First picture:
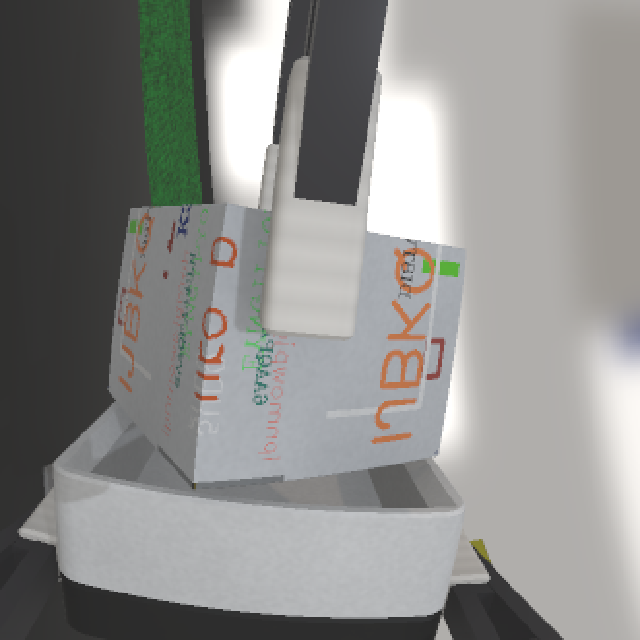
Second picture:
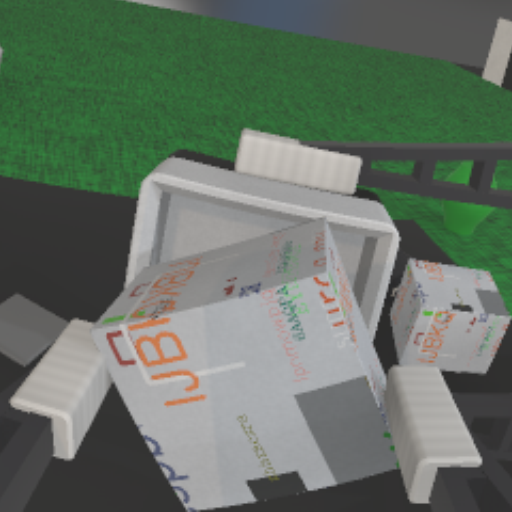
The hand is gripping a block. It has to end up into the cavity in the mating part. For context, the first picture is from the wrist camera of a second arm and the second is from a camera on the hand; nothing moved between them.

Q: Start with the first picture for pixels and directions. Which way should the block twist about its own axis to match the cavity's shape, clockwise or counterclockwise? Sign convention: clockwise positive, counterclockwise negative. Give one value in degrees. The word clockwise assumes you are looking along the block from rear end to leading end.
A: 31
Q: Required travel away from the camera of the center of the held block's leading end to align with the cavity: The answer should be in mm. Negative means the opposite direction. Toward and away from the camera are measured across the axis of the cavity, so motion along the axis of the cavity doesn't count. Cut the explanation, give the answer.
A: 3.2
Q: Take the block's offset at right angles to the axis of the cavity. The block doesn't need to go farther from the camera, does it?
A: Yes, it does.
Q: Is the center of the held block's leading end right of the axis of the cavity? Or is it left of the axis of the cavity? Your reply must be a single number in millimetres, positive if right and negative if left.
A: -0.6
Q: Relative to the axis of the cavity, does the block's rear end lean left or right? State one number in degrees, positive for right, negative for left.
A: 1
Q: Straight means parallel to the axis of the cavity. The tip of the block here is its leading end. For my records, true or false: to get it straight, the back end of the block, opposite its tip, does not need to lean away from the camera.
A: True
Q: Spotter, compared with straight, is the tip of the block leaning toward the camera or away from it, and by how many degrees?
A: Toward the camera, 3°
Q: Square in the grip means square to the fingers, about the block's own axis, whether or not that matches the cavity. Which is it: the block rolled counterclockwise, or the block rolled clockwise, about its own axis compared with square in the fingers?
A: Counterclockwise
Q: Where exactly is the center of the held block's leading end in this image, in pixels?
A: [260, 429]
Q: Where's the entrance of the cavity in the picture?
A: [264, 431]
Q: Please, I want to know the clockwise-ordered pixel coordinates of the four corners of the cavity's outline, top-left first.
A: [159, 378], [377, 402], [434, 499], [85, 463]
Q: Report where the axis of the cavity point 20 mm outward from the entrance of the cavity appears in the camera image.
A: [278, 292]
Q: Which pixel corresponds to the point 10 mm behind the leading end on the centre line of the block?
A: [269, 357]
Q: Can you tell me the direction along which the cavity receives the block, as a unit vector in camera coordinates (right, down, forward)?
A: [-0.11, 0.99, -0.11]
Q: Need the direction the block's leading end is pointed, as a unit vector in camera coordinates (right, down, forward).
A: [-0.13, 0.98, -0.17]
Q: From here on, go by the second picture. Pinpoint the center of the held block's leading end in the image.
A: [265, 327]
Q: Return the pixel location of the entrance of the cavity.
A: [248, 317]
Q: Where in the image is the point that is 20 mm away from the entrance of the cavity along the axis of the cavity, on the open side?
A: [240, 376]
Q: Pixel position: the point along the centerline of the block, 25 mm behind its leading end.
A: [250, 402]
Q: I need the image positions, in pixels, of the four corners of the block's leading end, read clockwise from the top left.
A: [144, 267], [325, 216], [385, 376], [214, 420]
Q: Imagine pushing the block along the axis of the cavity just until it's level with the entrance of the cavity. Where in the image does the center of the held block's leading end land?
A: [266, 324]
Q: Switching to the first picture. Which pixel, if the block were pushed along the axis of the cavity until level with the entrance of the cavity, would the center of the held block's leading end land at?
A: [259, 439]
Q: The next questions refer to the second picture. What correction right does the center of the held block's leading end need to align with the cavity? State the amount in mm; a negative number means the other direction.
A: -3.2
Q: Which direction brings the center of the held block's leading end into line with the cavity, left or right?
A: Left
